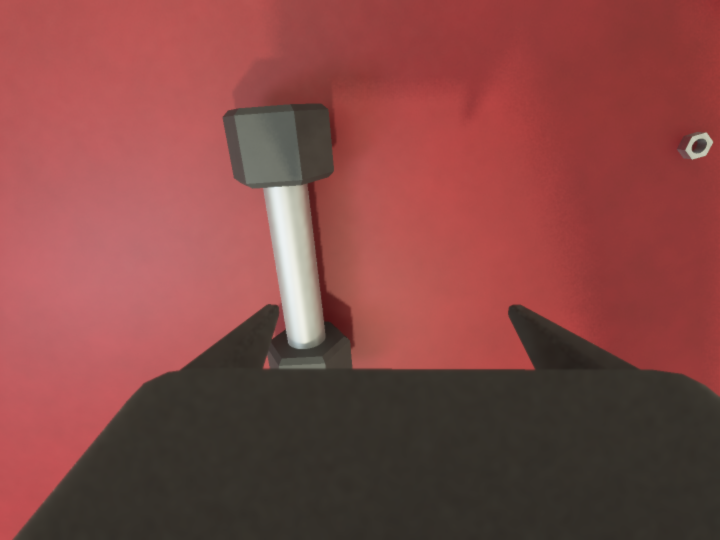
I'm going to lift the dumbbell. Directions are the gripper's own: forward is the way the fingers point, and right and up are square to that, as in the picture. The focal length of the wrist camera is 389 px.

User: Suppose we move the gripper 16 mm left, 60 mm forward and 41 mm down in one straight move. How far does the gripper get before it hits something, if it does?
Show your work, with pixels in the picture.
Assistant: Path of the gripper's tip: (393, 310) to (353, 326)
Height above the table: 115 mm to 55 mm
Nothing is in the way.
Answer: All the way

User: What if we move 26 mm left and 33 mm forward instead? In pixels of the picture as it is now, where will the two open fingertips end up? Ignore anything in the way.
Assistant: (234, 274) and (421, 274)

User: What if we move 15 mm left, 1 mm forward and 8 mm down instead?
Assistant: (240, 326) and (463, 327)

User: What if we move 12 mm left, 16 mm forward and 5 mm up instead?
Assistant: (256, 277) and (465, 277)

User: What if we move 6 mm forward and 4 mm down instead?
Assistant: (283, 311) and (500, 312)

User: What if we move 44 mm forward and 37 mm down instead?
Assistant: (303, 334) and (467, 334)

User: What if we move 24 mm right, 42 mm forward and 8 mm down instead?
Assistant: (351, 282) and (527, 282)

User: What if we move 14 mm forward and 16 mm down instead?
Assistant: (289, 328) and (491, 329)

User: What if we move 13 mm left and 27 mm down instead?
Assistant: (250, 372) and (463, 373)
